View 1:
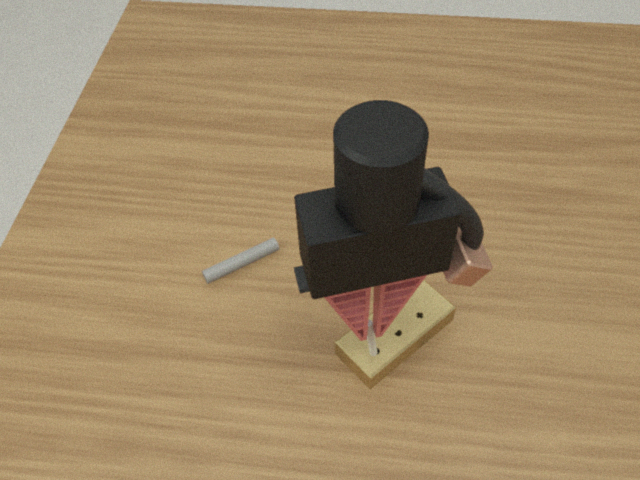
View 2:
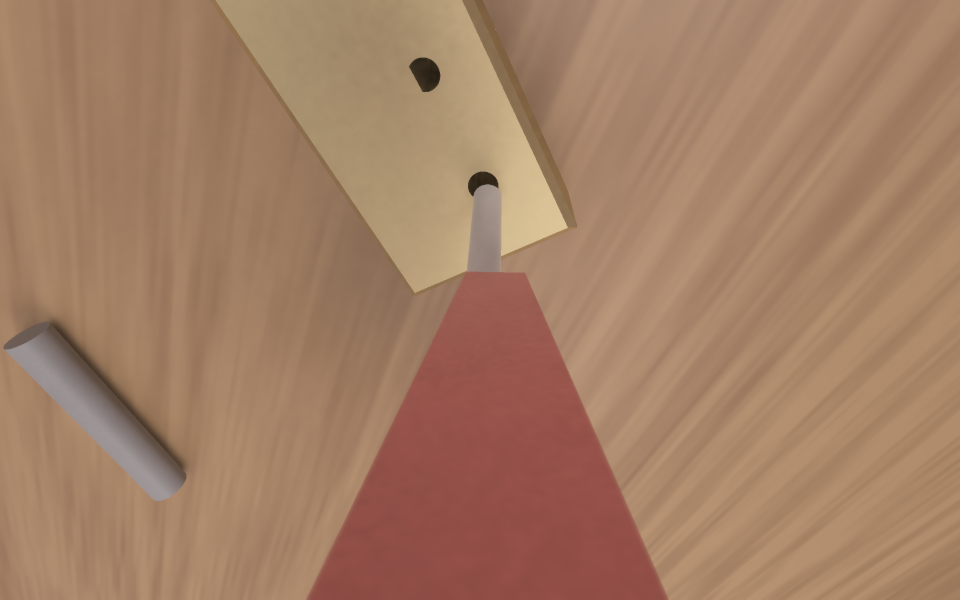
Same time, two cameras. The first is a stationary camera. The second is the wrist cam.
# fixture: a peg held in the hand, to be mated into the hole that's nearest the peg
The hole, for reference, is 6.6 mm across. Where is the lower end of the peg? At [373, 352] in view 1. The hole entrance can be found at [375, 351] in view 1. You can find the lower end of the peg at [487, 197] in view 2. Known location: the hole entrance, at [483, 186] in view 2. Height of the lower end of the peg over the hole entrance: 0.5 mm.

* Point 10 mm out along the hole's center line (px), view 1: [376, 345]
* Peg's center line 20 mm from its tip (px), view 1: [371, 341]
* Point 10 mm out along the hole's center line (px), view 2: [481, 205]
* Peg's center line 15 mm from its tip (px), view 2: [485, 235]
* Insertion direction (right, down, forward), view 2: [0.03, -0.56, 0.83]
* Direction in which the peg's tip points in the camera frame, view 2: [0.04, -0.65, 0.76]
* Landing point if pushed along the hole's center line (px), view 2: [487, 196]
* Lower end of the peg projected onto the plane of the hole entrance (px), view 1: [373, 352]
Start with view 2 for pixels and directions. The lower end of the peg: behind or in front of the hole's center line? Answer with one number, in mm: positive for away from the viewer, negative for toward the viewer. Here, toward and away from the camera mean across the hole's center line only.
2.2
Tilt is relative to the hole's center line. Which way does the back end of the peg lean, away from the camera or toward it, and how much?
Away from the camera, 6 degrees.
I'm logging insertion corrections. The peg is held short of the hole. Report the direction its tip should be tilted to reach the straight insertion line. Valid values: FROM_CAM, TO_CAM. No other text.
FROM_CAM
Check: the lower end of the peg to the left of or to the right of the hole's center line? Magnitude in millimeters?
Right, 1.1 mm
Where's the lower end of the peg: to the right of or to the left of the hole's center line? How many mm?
Right, 1.1 mm
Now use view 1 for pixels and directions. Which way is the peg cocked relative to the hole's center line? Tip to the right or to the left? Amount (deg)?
Right, 6°
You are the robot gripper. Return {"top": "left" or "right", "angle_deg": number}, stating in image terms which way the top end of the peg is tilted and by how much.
{"top": "left", "angle_deg": 6}
